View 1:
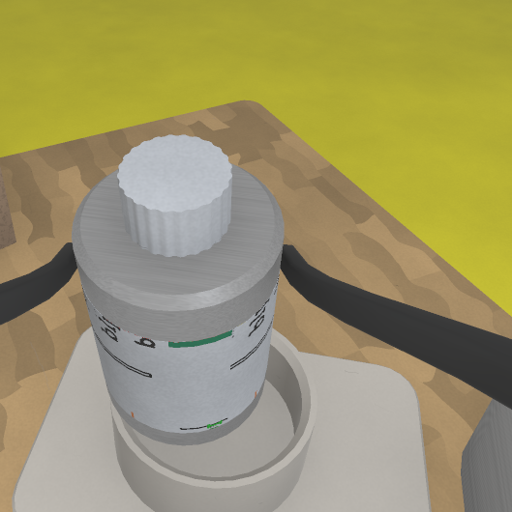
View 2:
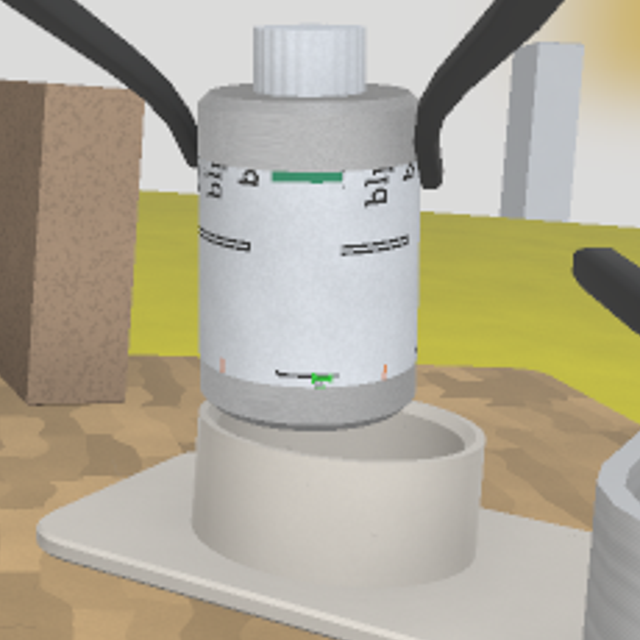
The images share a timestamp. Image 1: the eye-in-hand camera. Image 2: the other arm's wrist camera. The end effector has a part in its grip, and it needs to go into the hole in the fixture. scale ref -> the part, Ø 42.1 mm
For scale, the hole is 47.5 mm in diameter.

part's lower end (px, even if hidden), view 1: [185, 371]
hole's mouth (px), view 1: [213, 387]
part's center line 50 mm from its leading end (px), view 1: [178, 249]
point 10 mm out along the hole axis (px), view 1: [214, 364]
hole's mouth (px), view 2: [340, 420]
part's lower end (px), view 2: [307, 395]
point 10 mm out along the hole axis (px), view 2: [344, 369]
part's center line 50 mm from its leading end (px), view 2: [308, 144]
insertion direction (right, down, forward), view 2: [-0.07, 1.00, 0.06]
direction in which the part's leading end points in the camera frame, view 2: [0.01, 0.99, 0.16]
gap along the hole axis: 3.3 mm
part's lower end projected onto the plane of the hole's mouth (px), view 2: [305, 412]
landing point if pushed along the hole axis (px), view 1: [185, 378]
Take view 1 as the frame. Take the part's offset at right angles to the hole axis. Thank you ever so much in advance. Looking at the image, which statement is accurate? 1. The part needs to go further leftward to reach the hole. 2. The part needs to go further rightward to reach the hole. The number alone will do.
2
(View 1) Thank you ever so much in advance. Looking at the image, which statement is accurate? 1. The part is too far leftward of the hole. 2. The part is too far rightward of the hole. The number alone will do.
1
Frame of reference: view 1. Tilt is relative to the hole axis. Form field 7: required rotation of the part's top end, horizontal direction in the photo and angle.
Right, 2°
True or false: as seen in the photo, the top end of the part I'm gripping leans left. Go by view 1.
True
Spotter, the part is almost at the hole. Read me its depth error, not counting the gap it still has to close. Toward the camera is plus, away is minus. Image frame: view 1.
-2.2 mm
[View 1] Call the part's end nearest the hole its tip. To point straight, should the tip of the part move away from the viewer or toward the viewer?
toward
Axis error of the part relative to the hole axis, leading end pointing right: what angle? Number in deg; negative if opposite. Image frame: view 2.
4
